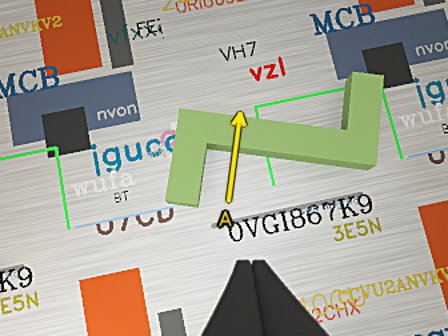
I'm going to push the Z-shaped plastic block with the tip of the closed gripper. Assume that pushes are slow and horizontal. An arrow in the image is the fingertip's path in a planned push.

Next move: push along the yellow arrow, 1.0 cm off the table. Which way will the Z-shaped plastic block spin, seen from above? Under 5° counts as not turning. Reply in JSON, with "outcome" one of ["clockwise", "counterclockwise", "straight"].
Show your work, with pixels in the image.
The push goes from (228, 200) to (240, 113).
In the image, it goes mostly up.
The center of mass is at (275, 139).
The push's line passes left of the center of mass.
Pushing up, left of the center of mass, turns it clockwise.
Answer: {"outcome": "clockwise"}
